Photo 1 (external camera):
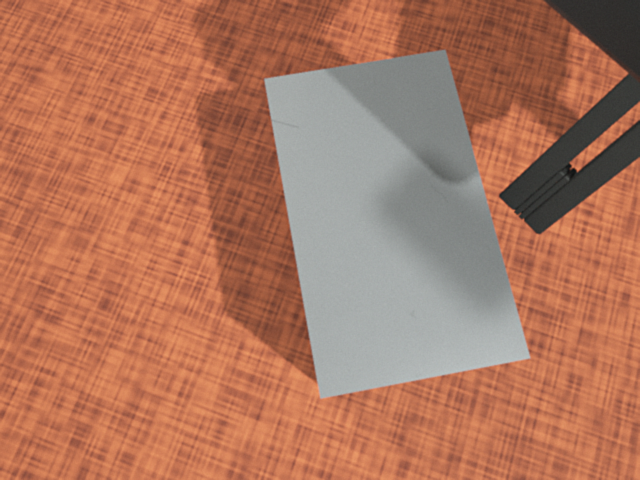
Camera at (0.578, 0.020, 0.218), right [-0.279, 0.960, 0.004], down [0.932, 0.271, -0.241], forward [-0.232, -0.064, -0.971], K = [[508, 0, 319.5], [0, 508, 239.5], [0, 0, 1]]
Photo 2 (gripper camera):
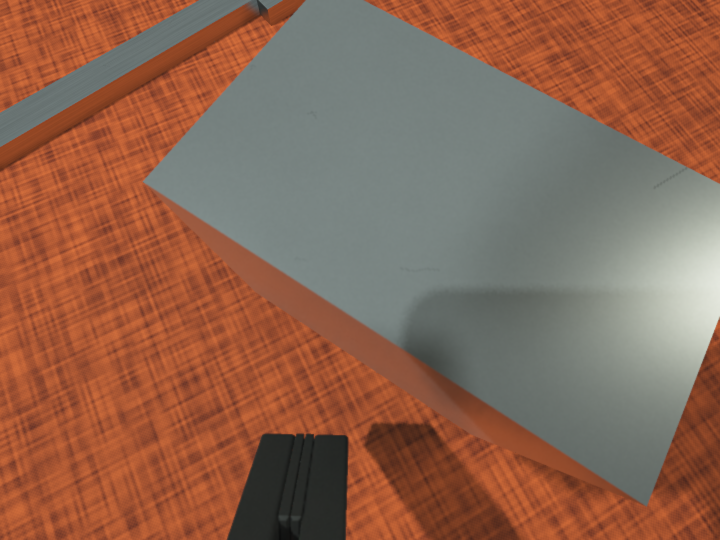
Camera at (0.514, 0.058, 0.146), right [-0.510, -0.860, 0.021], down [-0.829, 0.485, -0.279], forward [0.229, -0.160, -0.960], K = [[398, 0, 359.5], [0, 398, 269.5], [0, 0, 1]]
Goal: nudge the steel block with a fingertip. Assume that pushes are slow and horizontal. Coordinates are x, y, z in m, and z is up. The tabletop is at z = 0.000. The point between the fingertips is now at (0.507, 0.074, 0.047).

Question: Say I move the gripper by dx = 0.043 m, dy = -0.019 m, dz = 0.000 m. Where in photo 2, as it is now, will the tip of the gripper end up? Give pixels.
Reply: (290, 257)

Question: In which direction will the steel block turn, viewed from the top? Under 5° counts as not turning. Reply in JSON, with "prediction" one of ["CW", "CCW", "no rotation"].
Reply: {"prediction": "CW"}

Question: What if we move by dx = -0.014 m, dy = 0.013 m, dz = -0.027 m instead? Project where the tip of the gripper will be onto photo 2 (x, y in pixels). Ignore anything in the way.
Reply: (297, 506)

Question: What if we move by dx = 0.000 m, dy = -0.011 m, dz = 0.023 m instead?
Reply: (343, 436)
